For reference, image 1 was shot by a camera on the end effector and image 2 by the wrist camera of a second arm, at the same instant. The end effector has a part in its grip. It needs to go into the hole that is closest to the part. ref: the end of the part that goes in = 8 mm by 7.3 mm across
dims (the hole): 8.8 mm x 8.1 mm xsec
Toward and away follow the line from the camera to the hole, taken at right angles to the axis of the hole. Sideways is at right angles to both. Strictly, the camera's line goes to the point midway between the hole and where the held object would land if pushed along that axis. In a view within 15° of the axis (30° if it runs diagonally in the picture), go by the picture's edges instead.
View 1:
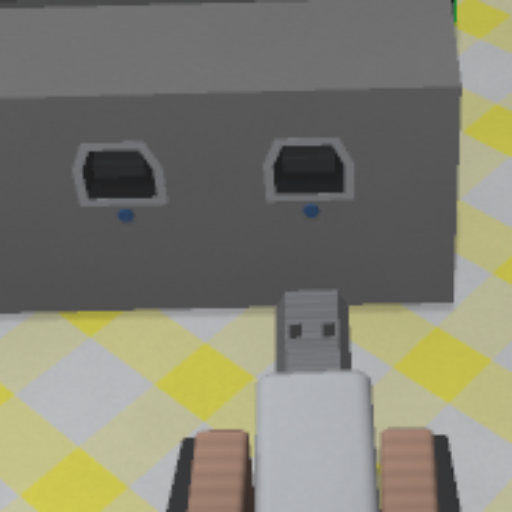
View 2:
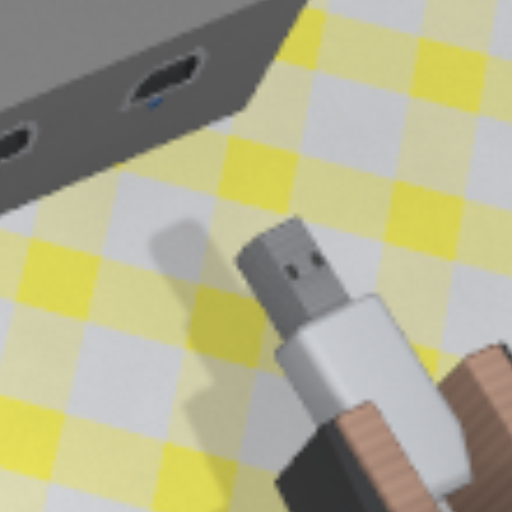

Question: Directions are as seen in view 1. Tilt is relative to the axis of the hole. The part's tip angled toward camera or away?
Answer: toward
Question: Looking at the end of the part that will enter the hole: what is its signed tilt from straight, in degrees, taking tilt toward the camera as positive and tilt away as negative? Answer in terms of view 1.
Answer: 3.2°
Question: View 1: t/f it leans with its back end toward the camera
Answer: false
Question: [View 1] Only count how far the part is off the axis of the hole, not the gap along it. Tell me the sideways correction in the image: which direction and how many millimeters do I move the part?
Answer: Left, 0.7 mm
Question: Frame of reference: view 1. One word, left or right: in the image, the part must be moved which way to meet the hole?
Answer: left
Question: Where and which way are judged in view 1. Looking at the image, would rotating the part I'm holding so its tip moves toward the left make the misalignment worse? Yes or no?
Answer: Yes
